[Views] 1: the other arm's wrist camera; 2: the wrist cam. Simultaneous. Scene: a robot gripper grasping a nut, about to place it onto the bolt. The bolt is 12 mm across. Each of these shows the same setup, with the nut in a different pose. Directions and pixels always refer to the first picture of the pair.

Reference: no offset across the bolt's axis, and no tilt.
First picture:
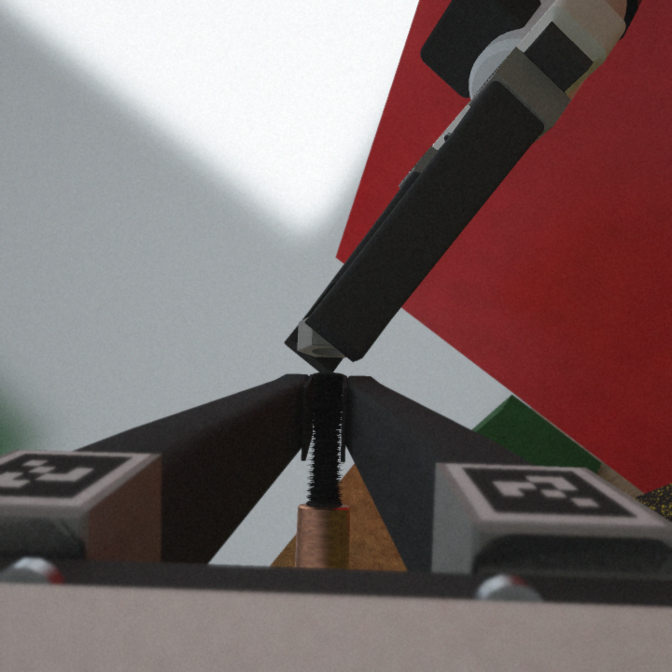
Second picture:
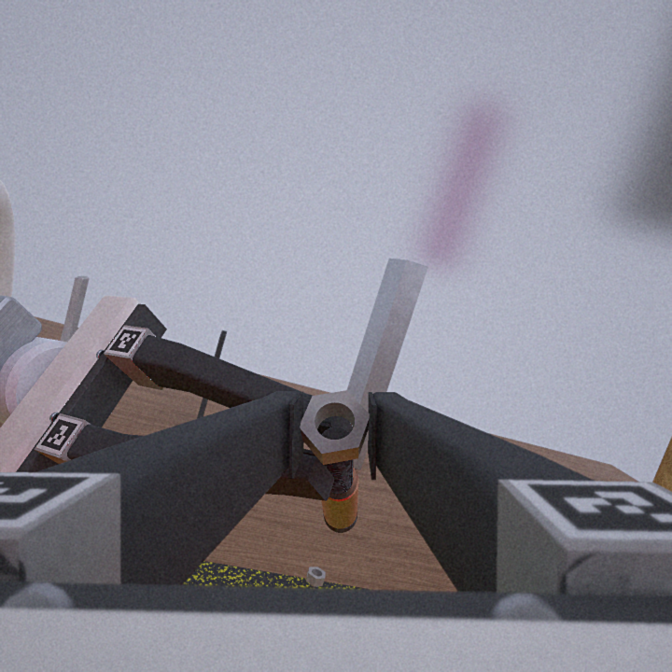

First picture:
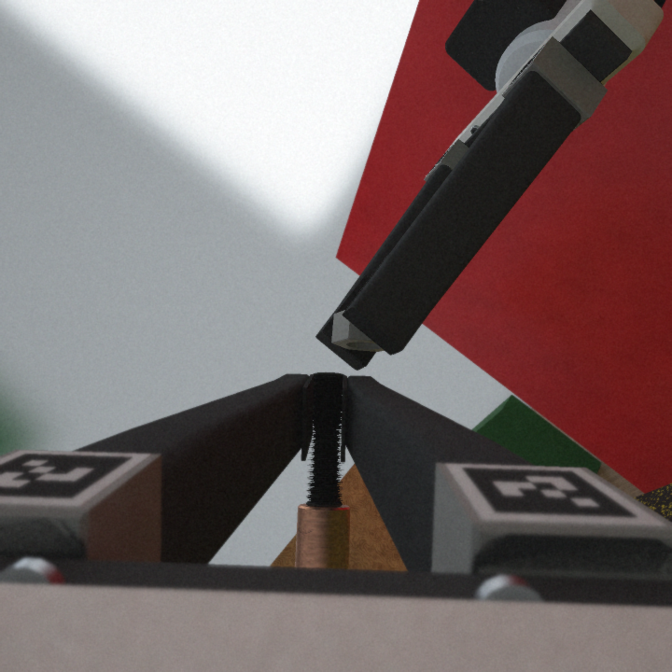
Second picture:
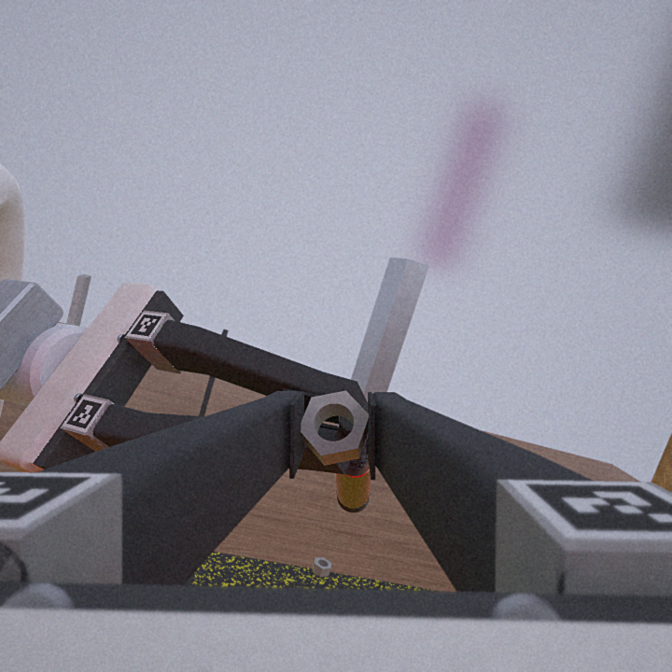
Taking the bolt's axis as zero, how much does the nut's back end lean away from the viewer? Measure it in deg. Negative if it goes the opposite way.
-2
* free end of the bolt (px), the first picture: (328, 374)
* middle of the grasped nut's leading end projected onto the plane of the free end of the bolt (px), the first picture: (363, 374)
